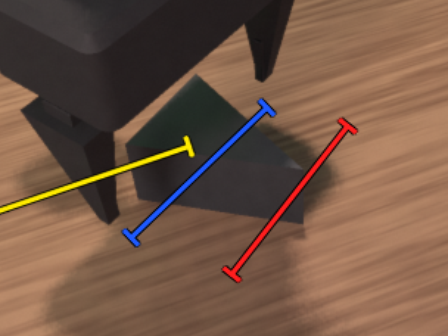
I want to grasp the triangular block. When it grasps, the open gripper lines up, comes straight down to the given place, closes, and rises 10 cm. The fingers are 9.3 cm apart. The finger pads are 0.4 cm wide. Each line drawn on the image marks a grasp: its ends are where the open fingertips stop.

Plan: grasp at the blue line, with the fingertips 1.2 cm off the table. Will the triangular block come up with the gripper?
Yes.
